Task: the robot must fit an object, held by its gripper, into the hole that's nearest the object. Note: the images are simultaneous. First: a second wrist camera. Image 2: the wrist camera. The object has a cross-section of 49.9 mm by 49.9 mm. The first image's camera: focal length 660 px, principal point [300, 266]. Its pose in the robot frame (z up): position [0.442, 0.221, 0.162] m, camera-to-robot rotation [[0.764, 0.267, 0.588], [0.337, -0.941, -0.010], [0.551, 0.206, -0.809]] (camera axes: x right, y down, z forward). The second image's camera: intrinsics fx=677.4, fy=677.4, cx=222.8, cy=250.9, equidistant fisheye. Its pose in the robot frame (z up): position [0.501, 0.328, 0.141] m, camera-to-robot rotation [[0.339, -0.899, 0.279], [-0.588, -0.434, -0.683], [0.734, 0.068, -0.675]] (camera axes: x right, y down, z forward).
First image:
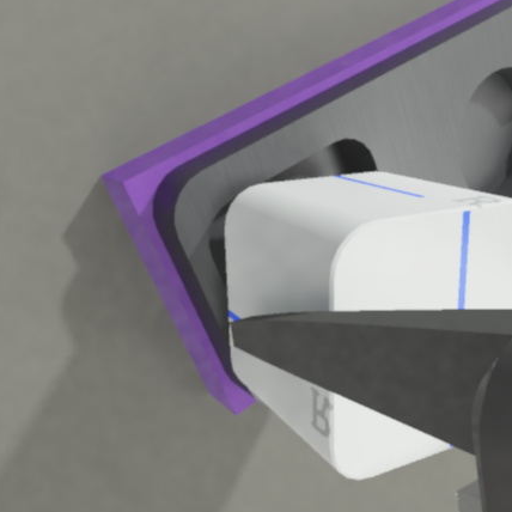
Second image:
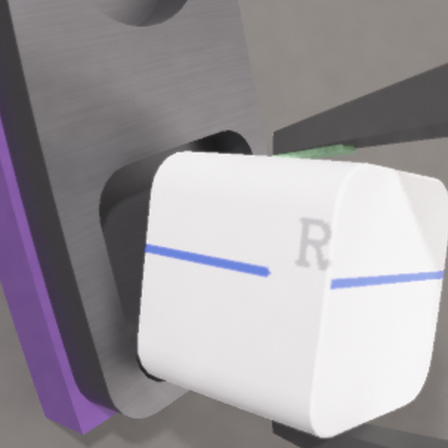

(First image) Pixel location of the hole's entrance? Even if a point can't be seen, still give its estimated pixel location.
[318, 260]
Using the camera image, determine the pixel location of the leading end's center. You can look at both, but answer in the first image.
[320, 278]
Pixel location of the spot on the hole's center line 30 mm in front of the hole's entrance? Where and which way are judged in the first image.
[398, 288]
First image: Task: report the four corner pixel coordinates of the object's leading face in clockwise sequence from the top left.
[224, 189], [402, 170], [397, 348], [234, 391]
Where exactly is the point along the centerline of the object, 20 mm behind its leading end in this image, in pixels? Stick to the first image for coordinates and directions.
[367, 301]
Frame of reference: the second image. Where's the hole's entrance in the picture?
[199, 252]
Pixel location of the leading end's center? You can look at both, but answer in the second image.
[221, 264]
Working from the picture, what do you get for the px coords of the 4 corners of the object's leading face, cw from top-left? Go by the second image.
[155, 150], [292, 170], [272, 353], [135, 379]
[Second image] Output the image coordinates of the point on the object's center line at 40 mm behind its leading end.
[371, 295]
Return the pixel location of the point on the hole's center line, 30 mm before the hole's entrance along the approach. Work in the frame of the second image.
[302, 262]
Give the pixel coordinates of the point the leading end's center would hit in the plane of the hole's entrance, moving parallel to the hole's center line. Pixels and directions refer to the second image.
[207, 263]
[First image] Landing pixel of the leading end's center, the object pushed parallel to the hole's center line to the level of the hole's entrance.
[310, 274]
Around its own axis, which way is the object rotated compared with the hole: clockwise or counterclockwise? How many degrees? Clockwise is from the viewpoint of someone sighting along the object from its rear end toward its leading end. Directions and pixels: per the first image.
clockwise, 21 degrees
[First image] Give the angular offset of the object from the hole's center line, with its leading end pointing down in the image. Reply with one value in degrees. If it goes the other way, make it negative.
-3
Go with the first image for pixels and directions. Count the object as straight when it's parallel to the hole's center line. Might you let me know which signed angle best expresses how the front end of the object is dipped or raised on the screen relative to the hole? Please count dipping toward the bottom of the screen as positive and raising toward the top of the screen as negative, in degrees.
-3°
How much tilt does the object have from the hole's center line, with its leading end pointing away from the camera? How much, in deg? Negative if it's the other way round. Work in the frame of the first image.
3
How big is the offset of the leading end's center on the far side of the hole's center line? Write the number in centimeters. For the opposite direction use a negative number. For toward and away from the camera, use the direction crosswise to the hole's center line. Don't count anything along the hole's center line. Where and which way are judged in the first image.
-0.1
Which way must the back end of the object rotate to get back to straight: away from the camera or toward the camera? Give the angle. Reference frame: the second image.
Toward the camera, 2°
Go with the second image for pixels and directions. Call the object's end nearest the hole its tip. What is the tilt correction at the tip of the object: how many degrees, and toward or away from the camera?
2° away from the camera
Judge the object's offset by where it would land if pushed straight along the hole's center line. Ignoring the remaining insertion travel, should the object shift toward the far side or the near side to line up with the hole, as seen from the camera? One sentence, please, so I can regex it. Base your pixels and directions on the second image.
It should shift toward the near side.
